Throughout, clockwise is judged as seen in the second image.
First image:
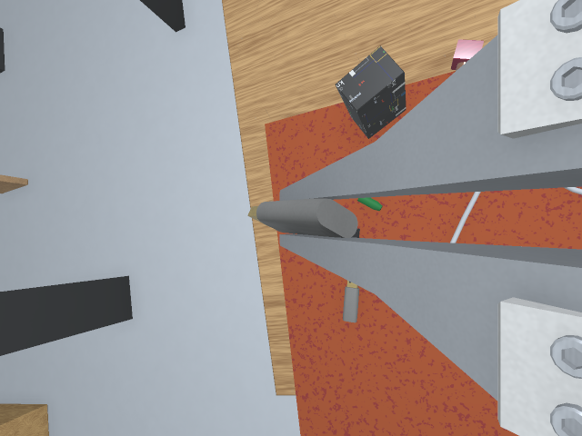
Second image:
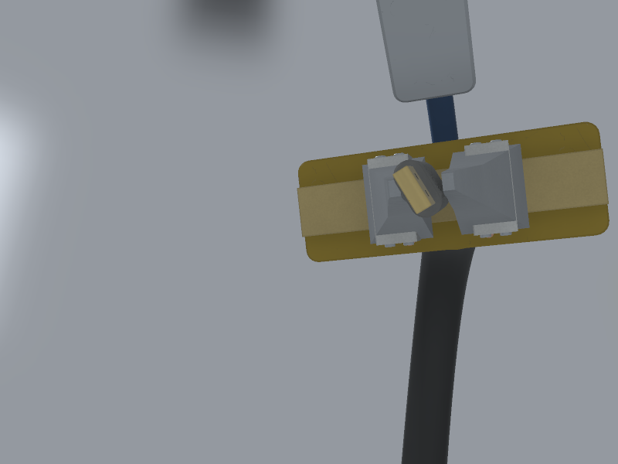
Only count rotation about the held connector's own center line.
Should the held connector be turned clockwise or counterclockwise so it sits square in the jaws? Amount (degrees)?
Clockwise, 25.0°
